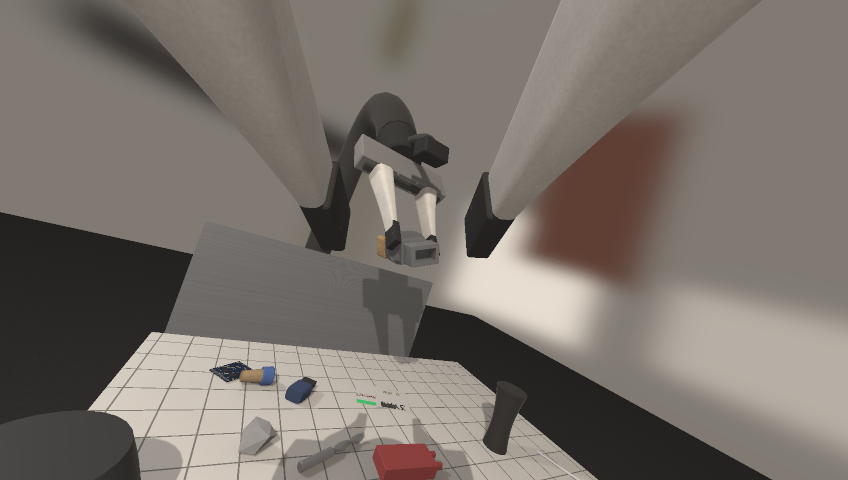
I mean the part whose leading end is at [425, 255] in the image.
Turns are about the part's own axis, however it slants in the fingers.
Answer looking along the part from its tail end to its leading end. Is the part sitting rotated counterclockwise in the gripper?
no
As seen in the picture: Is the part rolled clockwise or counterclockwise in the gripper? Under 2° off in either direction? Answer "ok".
counterclockwise
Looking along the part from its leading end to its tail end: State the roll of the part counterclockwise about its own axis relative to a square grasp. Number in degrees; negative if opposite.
22
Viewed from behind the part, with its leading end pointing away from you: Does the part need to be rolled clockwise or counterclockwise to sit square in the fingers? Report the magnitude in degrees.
counterclockwise, 22°
